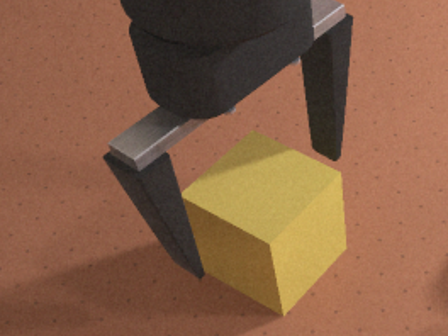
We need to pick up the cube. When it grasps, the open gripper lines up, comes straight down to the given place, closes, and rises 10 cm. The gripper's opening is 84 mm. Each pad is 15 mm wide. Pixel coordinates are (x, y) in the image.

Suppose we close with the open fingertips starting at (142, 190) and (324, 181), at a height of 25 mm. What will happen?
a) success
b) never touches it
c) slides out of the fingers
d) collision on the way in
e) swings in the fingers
c
